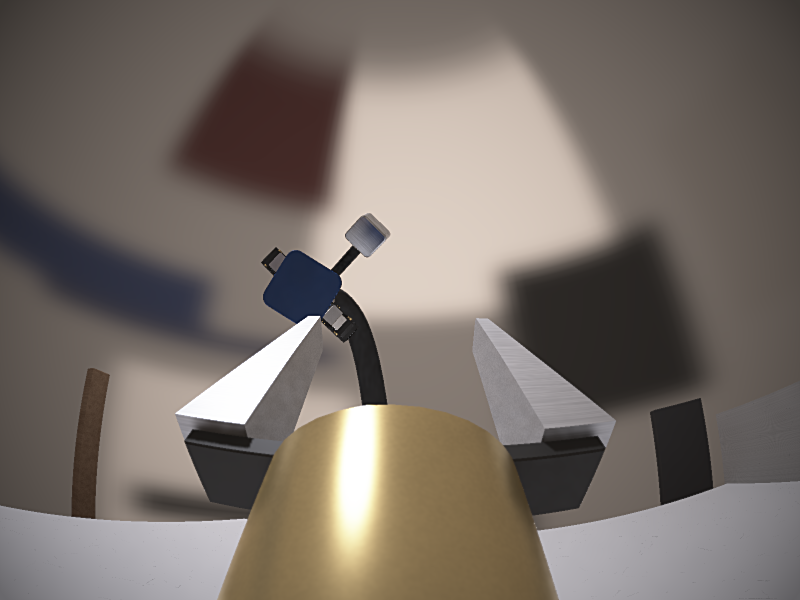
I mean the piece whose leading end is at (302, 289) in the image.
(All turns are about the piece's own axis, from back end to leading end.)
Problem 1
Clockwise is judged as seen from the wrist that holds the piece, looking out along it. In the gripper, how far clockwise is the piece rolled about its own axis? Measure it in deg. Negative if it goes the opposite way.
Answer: 12.2

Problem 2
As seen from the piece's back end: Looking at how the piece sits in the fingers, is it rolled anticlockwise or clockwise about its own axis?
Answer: Clockwise

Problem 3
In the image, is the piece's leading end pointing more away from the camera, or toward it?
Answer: Toward

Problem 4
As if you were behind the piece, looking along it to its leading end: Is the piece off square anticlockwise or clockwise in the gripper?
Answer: Clockwise

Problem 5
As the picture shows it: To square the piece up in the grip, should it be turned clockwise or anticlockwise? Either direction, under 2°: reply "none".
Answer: Clockwise
